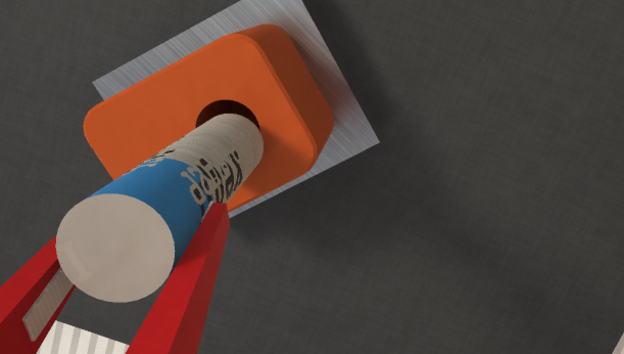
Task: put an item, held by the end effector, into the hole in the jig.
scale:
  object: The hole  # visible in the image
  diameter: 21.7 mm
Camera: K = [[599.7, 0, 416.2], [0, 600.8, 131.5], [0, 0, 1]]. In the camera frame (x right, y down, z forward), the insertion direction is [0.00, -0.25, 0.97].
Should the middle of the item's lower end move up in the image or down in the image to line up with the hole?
up
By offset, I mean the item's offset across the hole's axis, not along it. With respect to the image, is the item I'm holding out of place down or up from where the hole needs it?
down
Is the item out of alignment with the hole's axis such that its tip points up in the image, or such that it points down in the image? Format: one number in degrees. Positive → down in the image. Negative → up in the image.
3.1
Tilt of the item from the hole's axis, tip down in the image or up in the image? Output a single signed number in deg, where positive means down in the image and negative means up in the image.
3.1
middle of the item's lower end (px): [230, 145]
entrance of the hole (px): [227, 131]
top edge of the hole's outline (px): [225, 99]
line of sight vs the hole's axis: 22.3°
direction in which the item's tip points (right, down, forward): [-0.06, -0.19, 0.98]
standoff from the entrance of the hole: 3 mm
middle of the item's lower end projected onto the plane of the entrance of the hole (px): [233, 142]
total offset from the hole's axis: 4 mm
